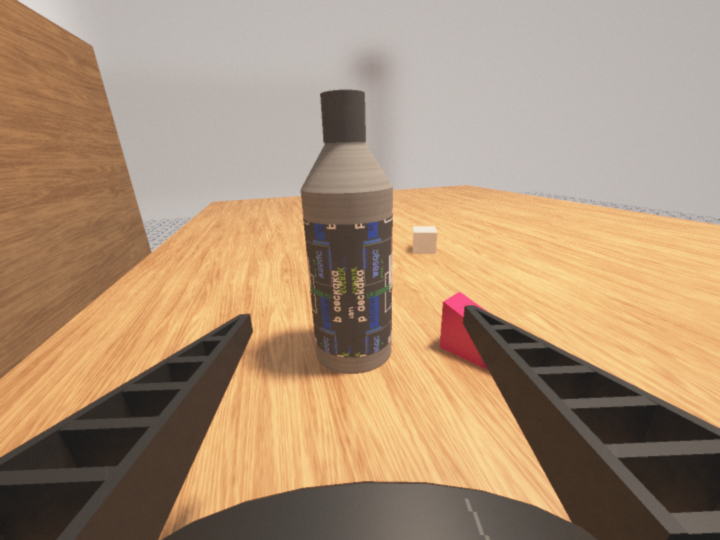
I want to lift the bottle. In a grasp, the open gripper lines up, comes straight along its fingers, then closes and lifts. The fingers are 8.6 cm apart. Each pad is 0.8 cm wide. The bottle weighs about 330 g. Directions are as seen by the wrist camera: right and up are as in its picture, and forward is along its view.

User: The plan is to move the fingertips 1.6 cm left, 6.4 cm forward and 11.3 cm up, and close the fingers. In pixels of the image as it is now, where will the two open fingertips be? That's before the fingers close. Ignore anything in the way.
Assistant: (261, 120) and (401, 116)

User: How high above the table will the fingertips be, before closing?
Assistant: 17.4 cm

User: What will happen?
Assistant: A finger catches its edge, and pushes it aside.

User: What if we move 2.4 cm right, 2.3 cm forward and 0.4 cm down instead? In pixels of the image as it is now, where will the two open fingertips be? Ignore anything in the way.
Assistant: (319, 322) and (497, 315)

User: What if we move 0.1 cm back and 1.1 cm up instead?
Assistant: (250, 296) and (464, 288)

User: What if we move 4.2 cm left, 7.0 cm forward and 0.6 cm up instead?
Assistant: (223, 293) and (359, 288)

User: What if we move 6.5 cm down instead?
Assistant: (251, 482) and (463, 472)
